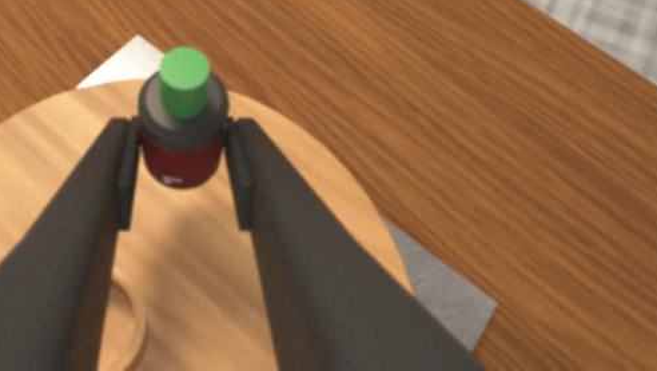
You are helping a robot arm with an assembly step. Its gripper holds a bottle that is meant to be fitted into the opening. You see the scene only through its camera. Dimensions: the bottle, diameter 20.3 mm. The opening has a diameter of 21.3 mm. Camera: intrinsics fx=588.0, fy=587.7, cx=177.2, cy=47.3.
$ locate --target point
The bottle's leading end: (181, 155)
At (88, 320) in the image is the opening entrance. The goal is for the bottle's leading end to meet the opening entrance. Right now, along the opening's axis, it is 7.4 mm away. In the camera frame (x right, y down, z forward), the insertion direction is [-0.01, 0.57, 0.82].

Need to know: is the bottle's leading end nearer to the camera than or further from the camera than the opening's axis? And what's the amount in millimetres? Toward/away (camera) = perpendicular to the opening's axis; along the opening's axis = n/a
further, 33 mm
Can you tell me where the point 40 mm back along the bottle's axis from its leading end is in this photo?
(184, 72)
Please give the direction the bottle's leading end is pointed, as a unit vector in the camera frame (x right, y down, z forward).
[-0.01, 0.57, 0.82]
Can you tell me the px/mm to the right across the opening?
4.4
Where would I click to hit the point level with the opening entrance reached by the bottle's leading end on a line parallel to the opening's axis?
(181, 166)
